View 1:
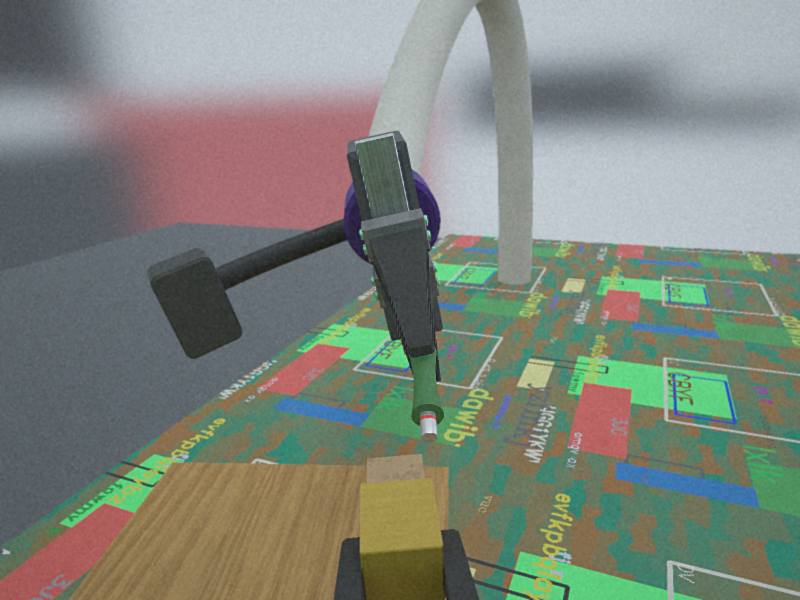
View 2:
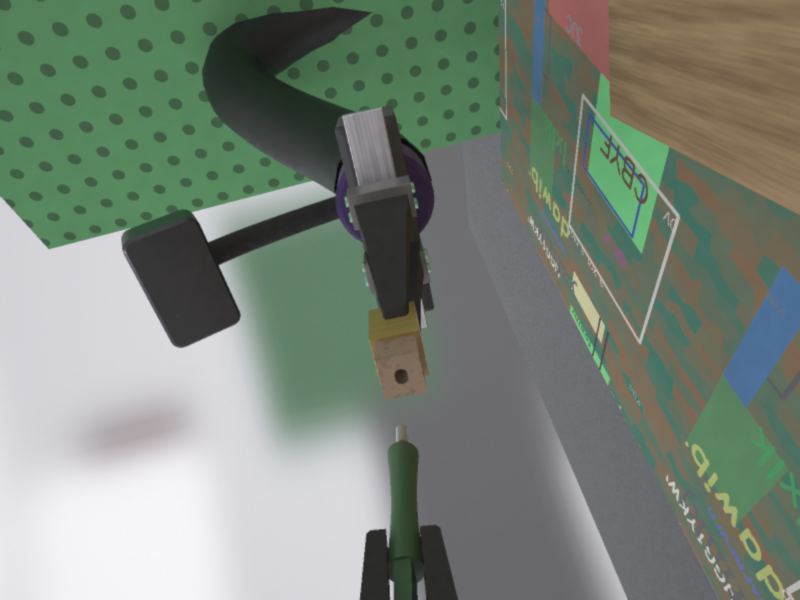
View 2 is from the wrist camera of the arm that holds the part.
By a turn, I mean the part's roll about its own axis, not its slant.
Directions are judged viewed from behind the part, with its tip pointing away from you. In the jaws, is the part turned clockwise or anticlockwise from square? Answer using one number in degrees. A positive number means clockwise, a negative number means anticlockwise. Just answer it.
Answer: -8
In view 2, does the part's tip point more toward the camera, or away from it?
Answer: away
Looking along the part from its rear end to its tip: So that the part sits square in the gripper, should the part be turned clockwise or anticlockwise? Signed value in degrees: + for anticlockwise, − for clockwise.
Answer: -8
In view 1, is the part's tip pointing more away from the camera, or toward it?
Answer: toward
